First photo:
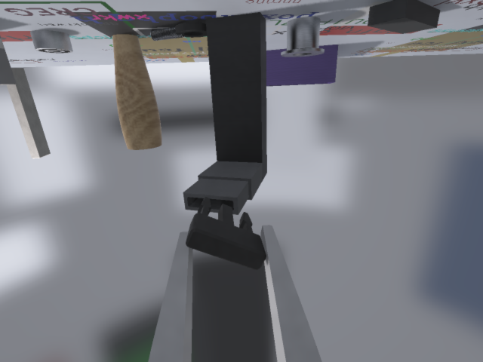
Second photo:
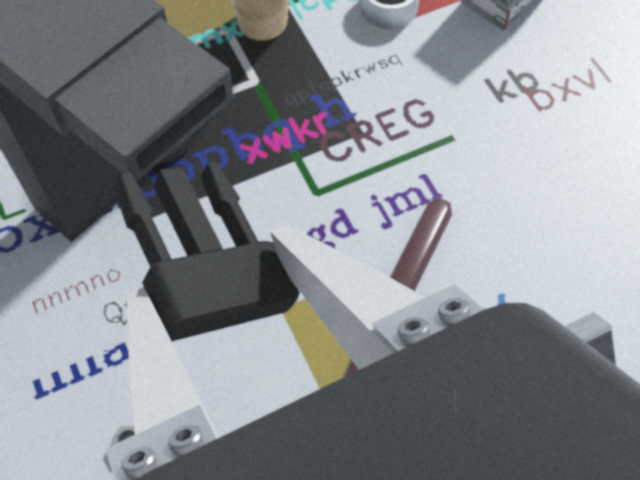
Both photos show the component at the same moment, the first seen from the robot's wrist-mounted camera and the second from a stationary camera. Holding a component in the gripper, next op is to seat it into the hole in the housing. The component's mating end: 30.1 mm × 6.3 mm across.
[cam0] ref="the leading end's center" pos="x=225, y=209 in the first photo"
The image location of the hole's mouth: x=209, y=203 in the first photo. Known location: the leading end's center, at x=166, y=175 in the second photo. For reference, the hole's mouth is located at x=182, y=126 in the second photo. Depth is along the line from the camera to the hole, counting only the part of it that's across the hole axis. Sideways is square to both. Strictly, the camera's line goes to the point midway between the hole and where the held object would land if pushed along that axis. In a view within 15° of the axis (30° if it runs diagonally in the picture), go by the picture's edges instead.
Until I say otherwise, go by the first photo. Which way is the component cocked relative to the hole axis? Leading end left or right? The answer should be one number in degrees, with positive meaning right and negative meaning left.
-14

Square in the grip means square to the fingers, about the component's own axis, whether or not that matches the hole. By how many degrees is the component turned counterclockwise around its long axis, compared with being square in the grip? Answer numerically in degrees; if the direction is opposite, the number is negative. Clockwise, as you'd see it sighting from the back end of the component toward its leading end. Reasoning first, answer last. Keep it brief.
Across its leading end, its midline runs from x=203, y=201 to x=246, y=217
Square in the fingers, that would run from x=201, y=211 to x=248, y=208
So it's rolled about 27° clockwise
=> -27

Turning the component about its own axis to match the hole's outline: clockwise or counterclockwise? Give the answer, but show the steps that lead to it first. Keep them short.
Across its leading end, its midline runs from x=203, y=201 to x=246, y=217
Matched to the hole, that would run from x=201, y=211 to x=248, y=208
So it's rolled about 27° clockwise
=> Counterclockwise

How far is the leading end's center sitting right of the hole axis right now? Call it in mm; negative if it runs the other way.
9.2

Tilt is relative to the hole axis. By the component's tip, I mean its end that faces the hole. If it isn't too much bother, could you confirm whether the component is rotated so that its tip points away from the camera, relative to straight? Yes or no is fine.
Yes

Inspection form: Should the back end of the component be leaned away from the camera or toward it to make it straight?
The back end should be leaned 16° away from the camera.

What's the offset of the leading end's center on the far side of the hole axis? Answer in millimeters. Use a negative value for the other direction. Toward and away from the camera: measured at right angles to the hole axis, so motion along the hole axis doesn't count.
-8.5

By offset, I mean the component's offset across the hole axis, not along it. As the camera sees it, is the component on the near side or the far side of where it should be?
the near side

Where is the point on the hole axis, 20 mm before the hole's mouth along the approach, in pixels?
x=195, y=219

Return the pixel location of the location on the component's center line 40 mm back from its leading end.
x=227, y=248

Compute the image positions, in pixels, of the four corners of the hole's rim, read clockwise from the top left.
x=186, y=196, x=233, y=200, x=233, y=211, x=188, y=206

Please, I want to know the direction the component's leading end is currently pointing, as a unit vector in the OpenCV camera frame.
[-0.09, -0.28, 0.96]

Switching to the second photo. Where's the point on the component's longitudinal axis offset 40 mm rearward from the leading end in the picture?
x=233, y=310

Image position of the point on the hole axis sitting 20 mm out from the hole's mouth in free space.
x=238, y=170

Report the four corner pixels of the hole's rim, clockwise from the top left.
x=135, y=156, x=224, y=81, x=227, y=98, x=140, y=172

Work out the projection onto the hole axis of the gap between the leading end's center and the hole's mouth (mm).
7.2 mm

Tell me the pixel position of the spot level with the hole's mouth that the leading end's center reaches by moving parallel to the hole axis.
x=147, y=158

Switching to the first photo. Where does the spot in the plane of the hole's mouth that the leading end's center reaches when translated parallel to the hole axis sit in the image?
x=228, y=204
